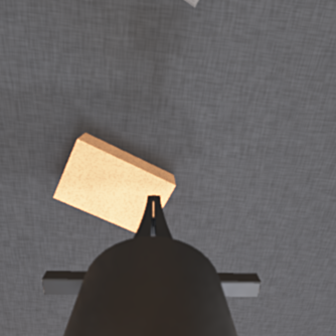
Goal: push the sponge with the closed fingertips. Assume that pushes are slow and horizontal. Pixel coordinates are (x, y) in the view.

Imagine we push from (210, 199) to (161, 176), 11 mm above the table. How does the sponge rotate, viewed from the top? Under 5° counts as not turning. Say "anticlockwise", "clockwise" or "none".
anticlockwise
